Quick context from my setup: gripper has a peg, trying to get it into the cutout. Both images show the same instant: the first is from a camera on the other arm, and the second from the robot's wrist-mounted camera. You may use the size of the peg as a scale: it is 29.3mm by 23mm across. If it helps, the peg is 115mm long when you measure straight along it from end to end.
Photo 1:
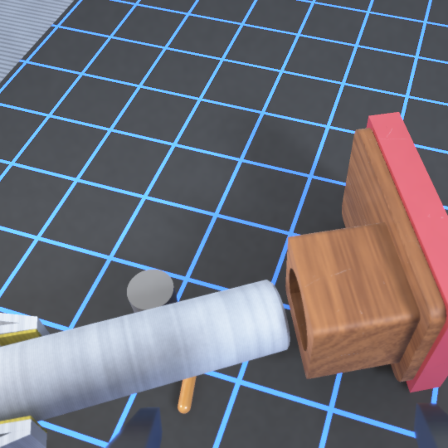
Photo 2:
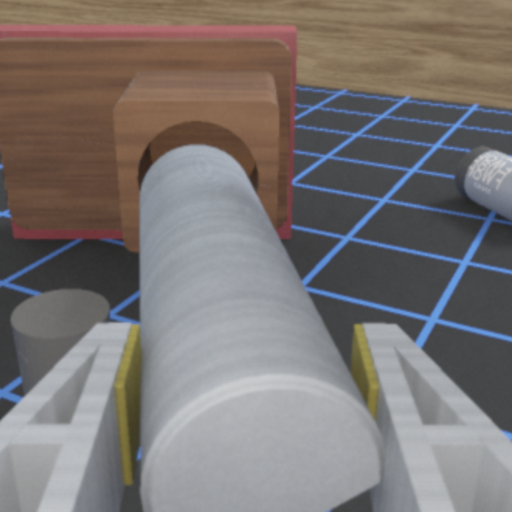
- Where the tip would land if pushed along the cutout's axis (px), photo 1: x=297, y=311

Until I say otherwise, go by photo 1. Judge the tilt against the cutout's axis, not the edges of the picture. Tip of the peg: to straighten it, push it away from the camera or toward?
Toward

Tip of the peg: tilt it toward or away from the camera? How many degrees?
Toward, 7°
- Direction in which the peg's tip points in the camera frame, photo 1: [0.94, -0.22, 0.25]

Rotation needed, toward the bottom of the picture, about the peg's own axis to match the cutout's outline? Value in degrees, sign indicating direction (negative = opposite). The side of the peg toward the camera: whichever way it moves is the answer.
29
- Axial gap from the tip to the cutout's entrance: 8 mm
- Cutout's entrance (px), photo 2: x=198, y=180
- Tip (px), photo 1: x=277, y=314
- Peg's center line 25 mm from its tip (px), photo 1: x=217, y=331

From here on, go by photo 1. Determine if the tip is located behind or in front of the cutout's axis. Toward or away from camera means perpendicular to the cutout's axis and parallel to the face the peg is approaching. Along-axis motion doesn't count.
Behind

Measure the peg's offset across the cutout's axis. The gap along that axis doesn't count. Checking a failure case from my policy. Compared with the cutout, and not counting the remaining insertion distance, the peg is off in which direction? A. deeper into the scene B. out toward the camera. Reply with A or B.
A

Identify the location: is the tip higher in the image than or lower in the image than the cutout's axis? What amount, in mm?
1 mm lower

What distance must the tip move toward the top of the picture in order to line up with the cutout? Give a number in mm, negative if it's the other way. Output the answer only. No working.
1
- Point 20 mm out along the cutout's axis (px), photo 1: x=248, y=317
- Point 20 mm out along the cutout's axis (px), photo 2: x=193, y=207

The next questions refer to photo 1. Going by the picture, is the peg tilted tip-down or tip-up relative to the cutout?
tip-up

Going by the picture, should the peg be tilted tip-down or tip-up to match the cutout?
tip-down
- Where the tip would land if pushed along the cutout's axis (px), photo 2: x=197, y=187
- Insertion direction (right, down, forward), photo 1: [0.98, -0.15, 0.11]
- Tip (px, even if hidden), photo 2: x=195, y=198
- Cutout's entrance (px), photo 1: x=297, y=309
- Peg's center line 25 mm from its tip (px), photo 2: x=203, y=230
